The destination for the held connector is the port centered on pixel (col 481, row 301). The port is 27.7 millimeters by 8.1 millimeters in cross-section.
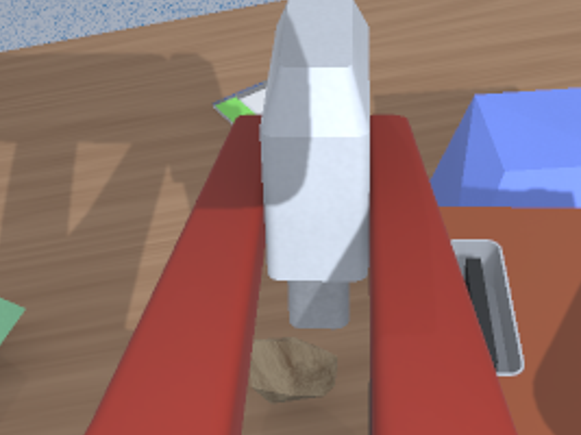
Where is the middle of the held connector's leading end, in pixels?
(322, 260)

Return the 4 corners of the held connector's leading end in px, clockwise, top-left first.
(299, 201), (350, 202), (348, 330), (288, 329)

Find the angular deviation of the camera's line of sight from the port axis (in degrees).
48

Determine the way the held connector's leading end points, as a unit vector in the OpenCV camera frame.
[0.01, 0.86, 0.51]

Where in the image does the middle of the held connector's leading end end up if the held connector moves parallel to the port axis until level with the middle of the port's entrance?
(322, 309)

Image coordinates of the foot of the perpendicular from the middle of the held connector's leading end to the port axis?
(485, 252)

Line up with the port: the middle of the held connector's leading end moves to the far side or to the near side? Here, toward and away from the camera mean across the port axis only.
far side

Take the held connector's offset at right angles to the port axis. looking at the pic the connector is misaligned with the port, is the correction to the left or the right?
to the right

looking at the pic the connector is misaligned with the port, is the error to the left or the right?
to the left
